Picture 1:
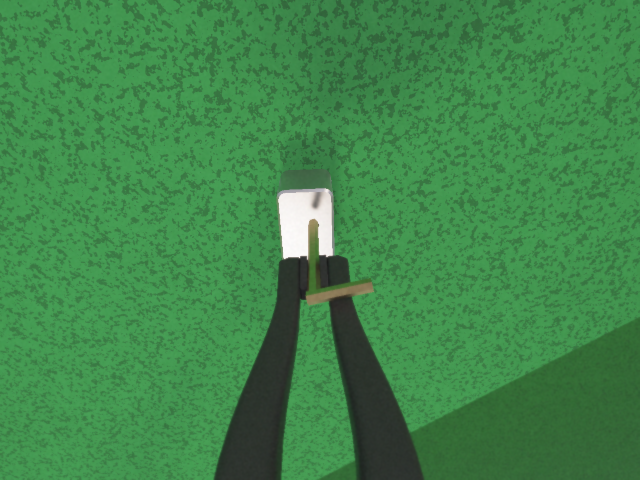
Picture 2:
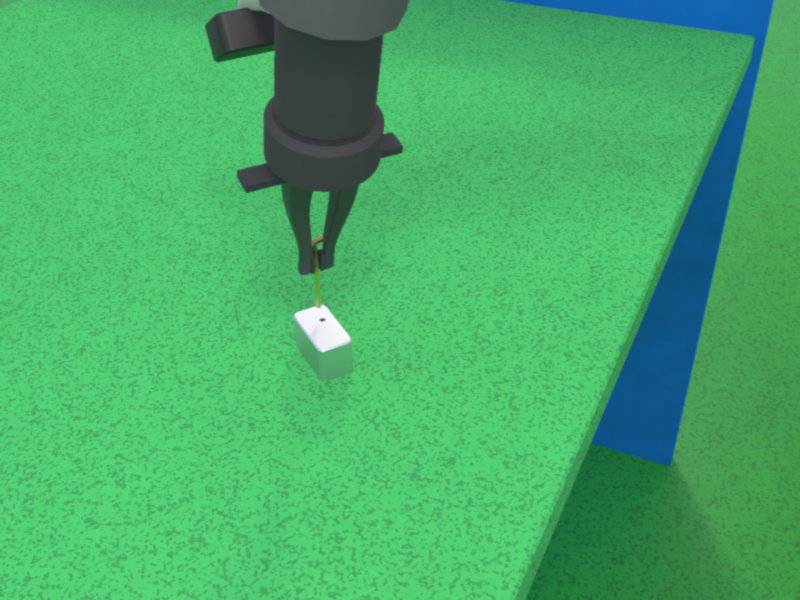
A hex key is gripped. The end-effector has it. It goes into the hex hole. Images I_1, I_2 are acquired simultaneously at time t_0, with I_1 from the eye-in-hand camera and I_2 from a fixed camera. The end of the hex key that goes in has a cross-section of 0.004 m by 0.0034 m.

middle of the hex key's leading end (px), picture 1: (313, 222)
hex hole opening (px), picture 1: (313, 225)
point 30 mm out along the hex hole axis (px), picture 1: (314, 264)
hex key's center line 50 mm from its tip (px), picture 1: (314, 301)
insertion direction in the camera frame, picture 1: [-0.02, -0.48, 0.88]
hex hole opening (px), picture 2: (322, 319)
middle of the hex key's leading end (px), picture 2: (318, 307)
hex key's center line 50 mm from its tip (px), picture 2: (313, 239)
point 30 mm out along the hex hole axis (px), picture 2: (319, 280)
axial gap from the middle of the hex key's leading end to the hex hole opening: 6.9 mm
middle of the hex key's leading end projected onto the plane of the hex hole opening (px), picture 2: (319, 315)
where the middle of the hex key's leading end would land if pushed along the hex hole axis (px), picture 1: (313, 215)
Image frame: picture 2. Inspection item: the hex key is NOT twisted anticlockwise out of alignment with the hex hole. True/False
False
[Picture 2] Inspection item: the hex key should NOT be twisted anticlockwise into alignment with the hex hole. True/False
True
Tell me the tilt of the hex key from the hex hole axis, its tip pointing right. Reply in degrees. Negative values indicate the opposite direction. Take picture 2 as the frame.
0
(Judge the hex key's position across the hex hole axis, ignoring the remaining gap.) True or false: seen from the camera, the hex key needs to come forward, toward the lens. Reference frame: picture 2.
True
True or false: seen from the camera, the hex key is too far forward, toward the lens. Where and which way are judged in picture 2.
False
